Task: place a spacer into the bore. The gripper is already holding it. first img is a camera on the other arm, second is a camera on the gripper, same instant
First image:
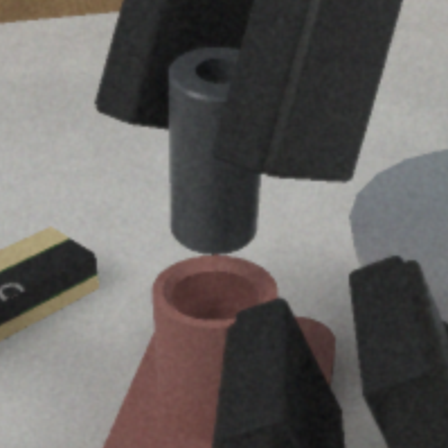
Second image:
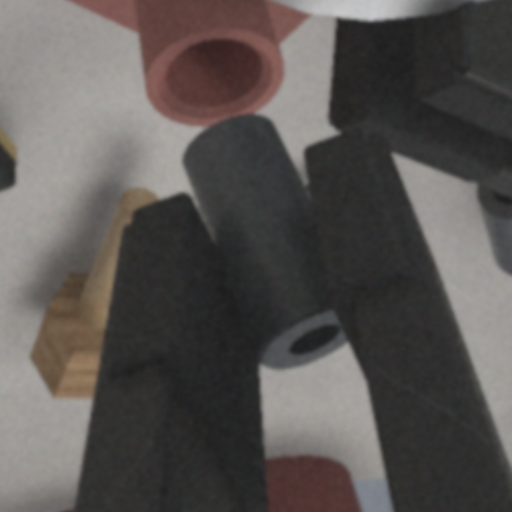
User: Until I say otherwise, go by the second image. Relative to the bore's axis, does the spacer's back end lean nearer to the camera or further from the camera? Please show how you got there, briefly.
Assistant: If it were straight, the spacer would be seen about 52° from end-on
It's seen about 58° from end-on
Its back end leans 58 - 52 = 6° further from the camera, so its tip points nearer to the camera
So: further
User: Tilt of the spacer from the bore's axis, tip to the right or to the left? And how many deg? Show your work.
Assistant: Tip at (229, 147)
30 mm back along its center line: (311, 332)
If it were straight, that would be at (269, 335)
The difference has a component of 42.4 px to the right
At about 7.86 px/mm, that's 42.4 / 7.86 = 5.4 mm
Its back end leans asin(5.4 / 30) = 10° that way, so its tip points to the left
So: 10 deg left
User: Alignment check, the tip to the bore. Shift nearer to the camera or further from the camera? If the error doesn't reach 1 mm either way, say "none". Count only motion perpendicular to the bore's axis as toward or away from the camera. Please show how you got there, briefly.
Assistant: The second image: tip at (229, 147), bore at (215, 80)
The first image: tip at (213, 224), bore at (214, 289)
Let g be the gap along the axis, d the offset away from the second image's camera, and s the offset to the right in the second image
s ≈ 0.0 mm
In the second image it looks 10.2 mm out along the axis: 0.74 g + 0.67 d = 10.2
In the first image it looks 11.2 mm out along the axis: 0.82 g - 0.34 d - 0.47 s = 11.2
Solving: g = 13.7 mm, d = 0.1 mm
So: none
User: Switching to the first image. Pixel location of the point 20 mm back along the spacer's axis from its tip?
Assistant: (216, 130)
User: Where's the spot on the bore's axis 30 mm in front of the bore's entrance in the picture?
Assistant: (213, 138)
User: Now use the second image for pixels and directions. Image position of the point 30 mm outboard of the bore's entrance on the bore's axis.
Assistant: (249, 240)
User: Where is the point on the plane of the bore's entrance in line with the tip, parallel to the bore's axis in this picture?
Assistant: (215, 80)
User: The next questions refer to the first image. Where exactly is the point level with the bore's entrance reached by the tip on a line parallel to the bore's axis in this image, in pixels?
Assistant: (214, 289)
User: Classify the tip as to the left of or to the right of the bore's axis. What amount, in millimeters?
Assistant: 0.0 mm
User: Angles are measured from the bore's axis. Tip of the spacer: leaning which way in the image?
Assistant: Left
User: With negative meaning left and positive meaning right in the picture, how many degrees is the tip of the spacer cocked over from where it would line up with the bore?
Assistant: -2°
